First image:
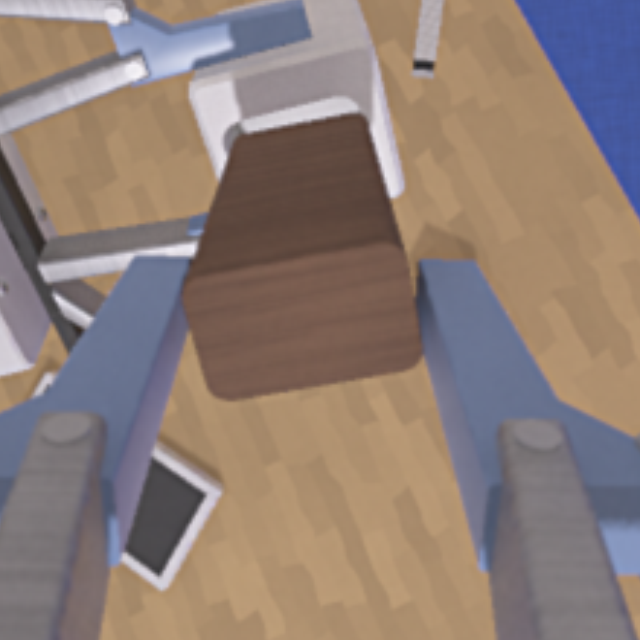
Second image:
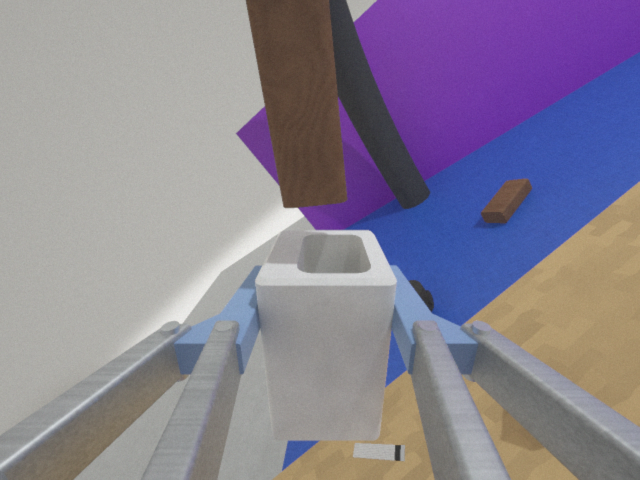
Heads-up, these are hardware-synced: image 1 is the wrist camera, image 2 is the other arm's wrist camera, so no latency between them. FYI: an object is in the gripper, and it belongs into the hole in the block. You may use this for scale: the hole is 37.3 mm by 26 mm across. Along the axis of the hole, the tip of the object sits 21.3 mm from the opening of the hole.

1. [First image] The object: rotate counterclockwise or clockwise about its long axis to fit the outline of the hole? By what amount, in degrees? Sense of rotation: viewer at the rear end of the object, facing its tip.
3° counterclockwise

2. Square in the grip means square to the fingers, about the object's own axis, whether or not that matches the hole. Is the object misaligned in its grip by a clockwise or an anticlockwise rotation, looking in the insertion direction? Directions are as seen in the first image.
Anticlockwise

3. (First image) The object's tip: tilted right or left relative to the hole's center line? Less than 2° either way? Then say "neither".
neither

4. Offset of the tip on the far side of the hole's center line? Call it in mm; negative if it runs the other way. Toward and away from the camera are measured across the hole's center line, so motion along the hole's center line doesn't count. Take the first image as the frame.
-6.3

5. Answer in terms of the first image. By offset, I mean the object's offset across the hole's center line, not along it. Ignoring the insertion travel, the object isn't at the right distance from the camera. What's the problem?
It's too close to the camera.

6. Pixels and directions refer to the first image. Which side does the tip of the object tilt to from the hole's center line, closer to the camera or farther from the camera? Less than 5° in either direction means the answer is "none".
Farther

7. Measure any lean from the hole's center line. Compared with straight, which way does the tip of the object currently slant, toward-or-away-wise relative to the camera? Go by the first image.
Away from the camera
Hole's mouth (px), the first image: (298, 154)
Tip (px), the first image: (306, 165)
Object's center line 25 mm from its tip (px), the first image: (305, 202)
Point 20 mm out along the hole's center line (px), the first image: (299, 187)
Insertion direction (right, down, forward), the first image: [-0.02, -0.45, 0.89]
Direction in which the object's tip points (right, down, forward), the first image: [0.00, -0.35, 0.94]
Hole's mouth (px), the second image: (333, 250)
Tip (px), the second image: (318, 195)
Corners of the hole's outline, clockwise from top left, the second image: (304, 234), (360, 234), (373, 273), (295, 273)
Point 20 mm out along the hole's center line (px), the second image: (333, 200)
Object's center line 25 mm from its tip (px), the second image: (308, 124)
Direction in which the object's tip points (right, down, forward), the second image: [0.12, 0.93, 0.35]
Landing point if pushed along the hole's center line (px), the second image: (318, 247)
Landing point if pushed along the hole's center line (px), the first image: (304, 131)

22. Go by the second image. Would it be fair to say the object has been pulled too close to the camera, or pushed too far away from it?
pushed

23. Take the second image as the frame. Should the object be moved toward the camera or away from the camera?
toward the camera

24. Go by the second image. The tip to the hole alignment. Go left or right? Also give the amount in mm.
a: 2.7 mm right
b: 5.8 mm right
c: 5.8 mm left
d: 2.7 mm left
b
